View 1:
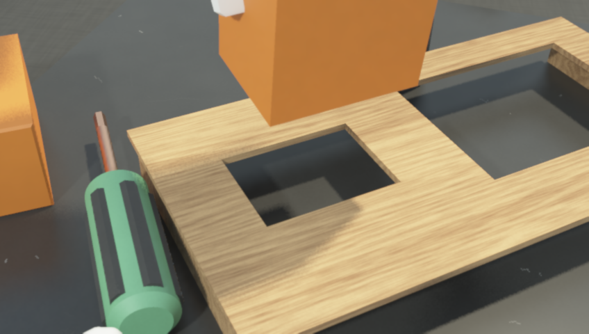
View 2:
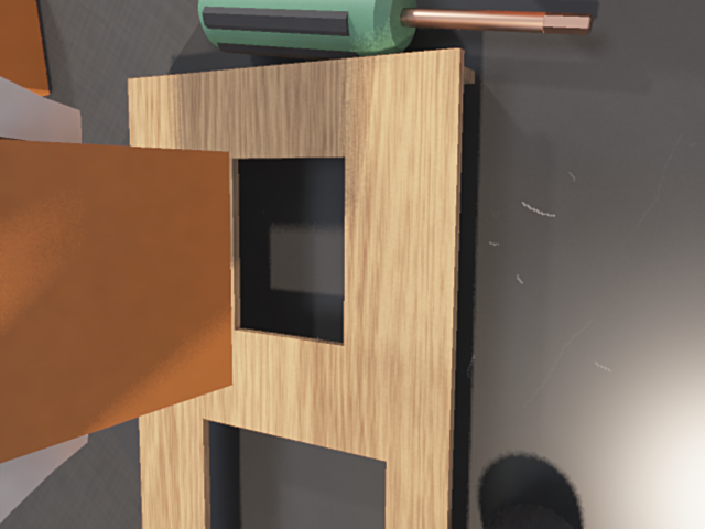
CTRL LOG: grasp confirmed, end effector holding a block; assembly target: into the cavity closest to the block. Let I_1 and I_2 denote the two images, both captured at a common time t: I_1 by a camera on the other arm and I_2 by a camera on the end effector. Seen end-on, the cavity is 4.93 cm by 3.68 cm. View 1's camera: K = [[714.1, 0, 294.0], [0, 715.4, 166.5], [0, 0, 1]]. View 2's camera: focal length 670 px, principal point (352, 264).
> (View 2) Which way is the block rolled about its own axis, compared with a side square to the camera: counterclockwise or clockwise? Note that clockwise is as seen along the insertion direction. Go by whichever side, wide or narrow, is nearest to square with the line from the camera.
Clockwise
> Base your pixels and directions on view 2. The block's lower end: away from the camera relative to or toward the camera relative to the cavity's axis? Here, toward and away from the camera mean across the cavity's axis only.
Away
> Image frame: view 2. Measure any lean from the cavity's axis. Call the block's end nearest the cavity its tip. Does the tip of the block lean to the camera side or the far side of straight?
It leans to the camera side, by 6°.
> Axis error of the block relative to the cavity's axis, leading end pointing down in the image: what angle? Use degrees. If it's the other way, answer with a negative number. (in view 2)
1
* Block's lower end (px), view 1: (317, 72)
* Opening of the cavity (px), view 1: (309, 170)
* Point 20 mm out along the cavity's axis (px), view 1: (311, 122)
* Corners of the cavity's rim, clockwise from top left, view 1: (221, 159), (345, 123), (401, 181), (266, 226)
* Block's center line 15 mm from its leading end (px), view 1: (321, 29)
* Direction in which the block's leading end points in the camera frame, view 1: [-0.07, 0.71, 0.70]
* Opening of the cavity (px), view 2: (286, 249)
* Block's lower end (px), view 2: (176, 263)
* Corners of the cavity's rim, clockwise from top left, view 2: (231, 158), (345, 156), (344, 346), (234, 330)
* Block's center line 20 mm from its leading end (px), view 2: (96, 273)
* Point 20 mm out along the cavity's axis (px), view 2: (239, 256)
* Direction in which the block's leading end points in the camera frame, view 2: [0.57, -0.10, 0.81]
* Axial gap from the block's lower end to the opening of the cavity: 4.0 cm
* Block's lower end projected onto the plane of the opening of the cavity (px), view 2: (280, 248)
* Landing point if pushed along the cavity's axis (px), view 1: (312, 173)
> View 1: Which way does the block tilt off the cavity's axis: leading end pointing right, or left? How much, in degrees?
Left, 3 deg
